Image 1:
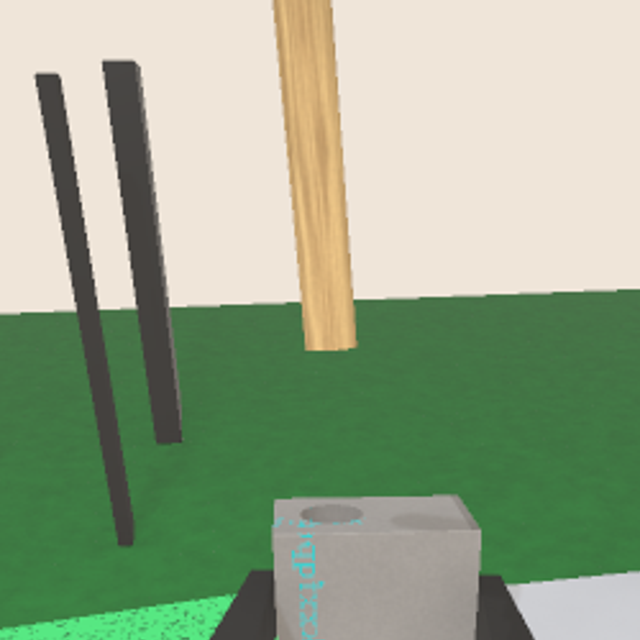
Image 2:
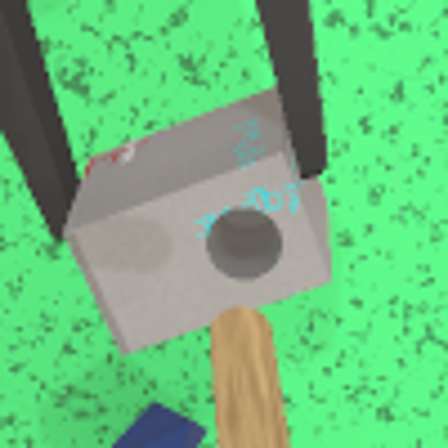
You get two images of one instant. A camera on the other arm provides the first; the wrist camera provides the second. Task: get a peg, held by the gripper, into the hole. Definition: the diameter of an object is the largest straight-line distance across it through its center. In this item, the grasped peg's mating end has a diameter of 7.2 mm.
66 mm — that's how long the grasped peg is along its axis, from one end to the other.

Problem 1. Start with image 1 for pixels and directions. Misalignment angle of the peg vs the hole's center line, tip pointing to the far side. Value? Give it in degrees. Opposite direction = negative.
-1
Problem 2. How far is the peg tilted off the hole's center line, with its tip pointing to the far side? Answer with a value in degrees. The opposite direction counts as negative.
-1
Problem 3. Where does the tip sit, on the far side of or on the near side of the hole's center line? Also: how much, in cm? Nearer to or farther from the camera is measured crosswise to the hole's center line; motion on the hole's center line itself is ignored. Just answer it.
Far side, 0.15 cm
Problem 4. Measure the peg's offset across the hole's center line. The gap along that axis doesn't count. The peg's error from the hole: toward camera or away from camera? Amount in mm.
Away from camera, 1.5 mm.
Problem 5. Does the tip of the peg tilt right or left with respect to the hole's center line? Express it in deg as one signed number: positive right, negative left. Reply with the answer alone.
4
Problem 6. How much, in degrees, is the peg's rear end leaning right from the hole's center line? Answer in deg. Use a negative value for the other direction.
-4
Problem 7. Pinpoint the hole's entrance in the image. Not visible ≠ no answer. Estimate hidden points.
[331, 513]
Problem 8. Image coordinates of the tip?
[331, 348]
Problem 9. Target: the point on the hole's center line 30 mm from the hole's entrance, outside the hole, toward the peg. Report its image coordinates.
[328, 302]
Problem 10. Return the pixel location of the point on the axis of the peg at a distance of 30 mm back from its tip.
[310, 102]
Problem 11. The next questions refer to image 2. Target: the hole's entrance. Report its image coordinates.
[244, 244]
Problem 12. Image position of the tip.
[241, 335]
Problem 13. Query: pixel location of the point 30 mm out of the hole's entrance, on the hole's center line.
[237, 347]
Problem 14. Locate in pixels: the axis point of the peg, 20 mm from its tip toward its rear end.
[250, 418]
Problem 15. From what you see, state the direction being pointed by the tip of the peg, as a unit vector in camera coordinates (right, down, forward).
[-0.06, -0.56, 0.82]
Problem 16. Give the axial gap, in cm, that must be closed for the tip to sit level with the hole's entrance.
2.38 cm
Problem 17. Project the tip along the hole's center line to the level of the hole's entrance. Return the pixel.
[246, 255]
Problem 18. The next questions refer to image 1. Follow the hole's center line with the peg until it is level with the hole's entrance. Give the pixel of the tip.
[333, 510]
